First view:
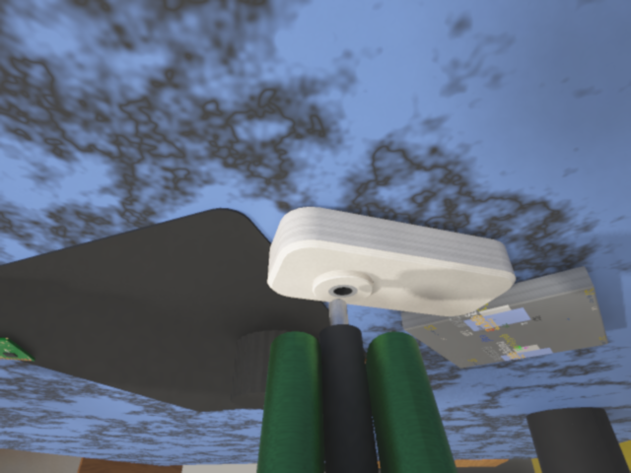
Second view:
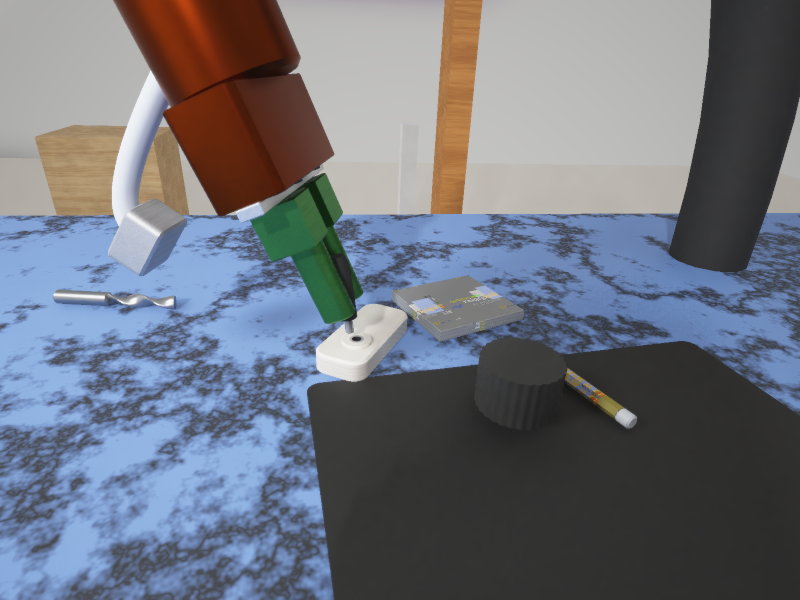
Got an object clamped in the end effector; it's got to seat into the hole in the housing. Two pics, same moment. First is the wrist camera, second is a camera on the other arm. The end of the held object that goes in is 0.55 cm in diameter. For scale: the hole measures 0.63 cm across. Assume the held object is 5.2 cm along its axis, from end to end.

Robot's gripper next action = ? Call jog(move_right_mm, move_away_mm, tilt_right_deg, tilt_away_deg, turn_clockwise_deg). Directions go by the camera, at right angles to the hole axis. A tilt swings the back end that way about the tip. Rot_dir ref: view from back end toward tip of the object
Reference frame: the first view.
jog(1.9, 4.0, -2, 8, 0)
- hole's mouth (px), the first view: (342, 291)
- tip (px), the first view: (337, 302)
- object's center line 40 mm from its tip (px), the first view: (349, 446)
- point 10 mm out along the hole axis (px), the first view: (344, 320)
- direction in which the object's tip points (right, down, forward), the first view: [-0.03, -0.74, 0.67]
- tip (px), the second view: (350, 332)
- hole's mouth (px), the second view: (356, 338)
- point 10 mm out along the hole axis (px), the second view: (356, 325)
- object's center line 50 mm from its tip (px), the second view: (338, 258)
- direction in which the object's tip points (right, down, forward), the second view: [0.10, 0.91, 0.41]
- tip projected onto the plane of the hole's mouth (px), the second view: (350, 340)
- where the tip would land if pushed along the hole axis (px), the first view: (336, 285)
